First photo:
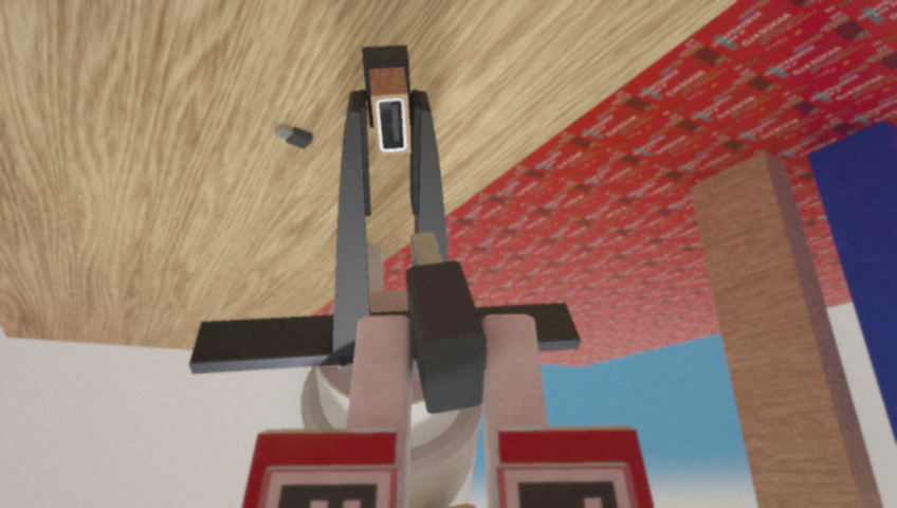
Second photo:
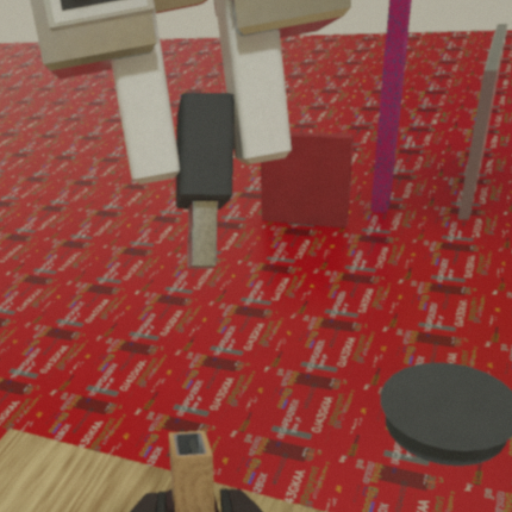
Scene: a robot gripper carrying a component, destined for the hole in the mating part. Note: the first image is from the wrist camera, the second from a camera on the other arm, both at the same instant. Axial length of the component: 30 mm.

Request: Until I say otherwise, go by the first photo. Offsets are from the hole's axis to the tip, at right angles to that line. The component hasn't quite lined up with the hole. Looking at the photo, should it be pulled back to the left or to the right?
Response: It should be pulled back to the left.
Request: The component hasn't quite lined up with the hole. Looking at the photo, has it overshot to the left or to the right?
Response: It has overshot to the right.
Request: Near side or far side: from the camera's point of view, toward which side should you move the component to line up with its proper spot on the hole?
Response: Near side
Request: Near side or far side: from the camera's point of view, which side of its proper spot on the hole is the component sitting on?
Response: Far side
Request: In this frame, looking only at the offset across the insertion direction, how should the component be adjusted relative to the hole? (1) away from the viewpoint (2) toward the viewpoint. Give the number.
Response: 2
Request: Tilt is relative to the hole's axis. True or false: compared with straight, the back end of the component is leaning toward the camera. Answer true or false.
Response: true
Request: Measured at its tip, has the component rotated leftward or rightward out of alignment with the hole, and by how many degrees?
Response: Leftward, 4°
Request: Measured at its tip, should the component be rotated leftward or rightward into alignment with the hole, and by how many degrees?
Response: Rightward, 4°
